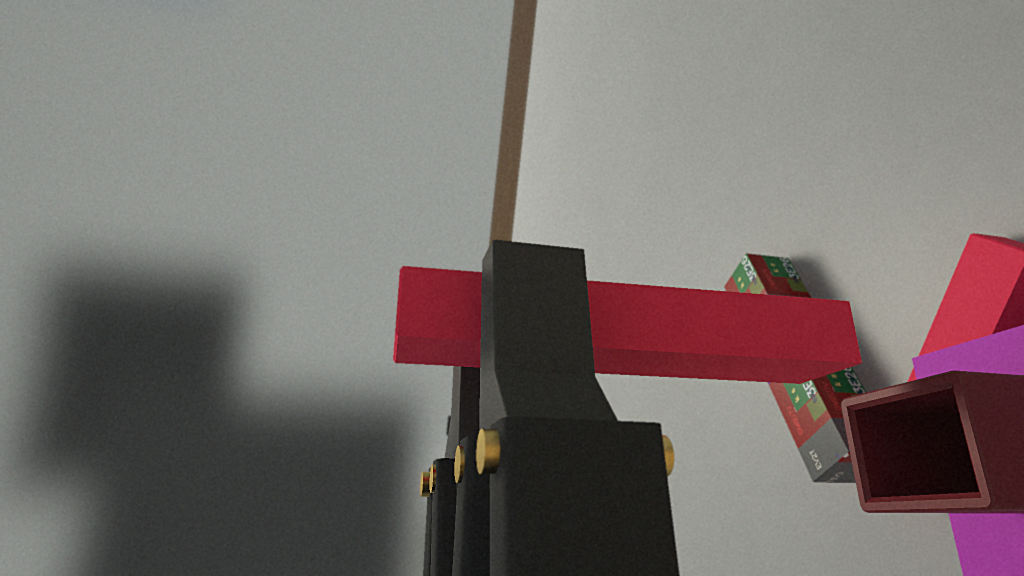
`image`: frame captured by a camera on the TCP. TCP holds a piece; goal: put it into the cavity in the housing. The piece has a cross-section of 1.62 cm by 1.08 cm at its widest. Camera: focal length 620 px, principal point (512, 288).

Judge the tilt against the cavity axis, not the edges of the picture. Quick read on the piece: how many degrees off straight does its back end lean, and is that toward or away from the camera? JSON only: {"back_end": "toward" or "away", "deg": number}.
{"back_end": "away", "deg": 3}

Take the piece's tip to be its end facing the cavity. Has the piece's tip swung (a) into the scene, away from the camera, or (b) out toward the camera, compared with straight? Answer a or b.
b

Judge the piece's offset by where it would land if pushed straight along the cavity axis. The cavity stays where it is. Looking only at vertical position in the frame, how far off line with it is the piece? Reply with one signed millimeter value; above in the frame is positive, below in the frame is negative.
+16.7 mm

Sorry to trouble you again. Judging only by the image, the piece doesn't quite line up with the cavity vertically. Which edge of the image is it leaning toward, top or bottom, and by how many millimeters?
Top, 16.7 mm

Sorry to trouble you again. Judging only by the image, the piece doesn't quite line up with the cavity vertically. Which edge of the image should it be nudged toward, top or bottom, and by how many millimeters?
Bottom, 16.7 mm

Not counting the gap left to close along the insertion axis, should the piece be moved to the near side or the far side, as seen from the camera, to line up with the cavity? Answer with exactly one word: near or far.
near

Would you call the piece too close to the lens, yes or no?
No
